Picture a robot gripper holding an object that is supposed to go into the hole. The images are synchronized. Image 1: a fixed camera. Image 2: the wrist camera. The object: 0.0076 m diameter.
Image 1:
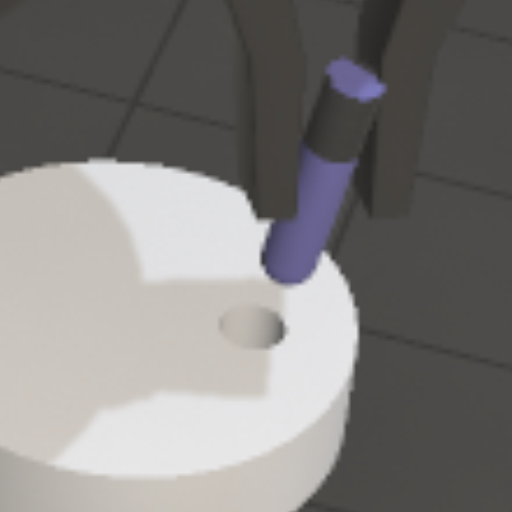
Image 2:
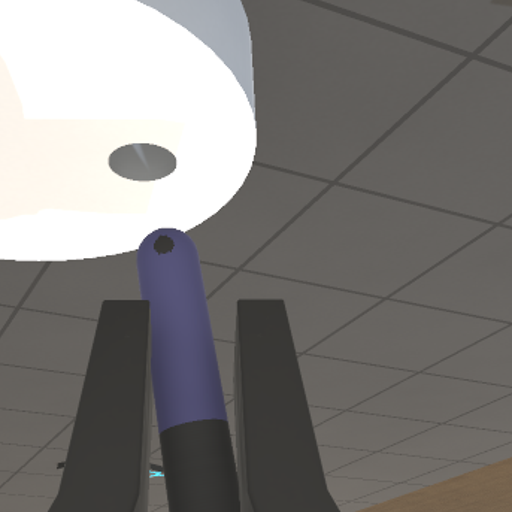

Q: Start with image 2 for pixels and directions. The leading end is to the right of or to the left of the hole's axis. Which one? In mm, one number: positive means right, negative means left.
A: 2.9

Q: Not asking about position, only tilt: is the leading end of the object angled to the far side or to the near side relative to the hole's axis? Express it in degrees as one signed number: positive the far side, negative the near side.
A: -2.2

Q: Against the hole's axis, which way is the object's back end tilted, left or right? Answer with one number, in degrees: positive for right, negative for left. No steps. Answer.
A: 9.2

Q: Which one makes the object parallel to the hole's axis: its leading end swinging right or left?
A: Right

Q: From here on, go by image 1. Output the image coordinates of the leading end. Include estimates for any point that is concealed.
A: x=282, y=277

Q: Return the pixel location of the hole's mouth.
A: x=252, y=327

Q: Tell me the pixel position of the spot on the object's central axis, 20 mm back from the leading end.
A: x=323, y=165

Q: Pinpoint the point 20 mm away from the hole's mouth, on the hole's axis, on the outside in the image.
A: x=267, y=212

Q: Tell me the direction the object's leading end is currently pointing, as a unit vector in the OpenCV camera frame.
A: [-0.24, 0.72, 0.65]

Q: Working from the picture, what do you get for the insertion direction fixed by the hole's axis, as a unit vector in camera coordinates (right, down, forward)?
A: [-0.08, 0.75, 0.65]

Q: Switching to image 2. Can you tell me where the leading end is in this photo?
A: x=163, y=231

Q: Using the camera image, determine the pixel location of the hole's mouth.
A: x=142, y=162

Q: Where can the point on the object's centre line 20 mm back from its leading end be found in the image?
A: x=188, y=393

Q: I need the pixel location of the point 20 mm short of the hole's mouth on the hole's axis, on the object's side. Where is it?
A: x=136, y=308

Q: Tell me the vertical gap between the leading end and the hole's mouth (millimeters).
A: 9.5

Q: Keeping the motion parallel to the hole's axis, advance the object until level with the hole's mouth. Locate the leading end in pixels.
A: x=164, y=166

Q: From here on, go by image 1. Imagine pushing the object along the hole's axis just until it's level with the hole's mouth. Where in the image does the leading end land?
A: x=274, y=331

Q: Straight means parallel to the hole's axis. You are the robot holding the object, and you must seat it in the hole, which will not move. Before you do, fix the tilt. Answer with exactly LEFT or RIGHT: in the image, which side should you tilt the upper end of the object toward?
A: LEFT

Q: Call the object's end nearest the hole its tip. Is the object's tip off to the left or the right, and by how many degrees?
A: The left, 9.4°
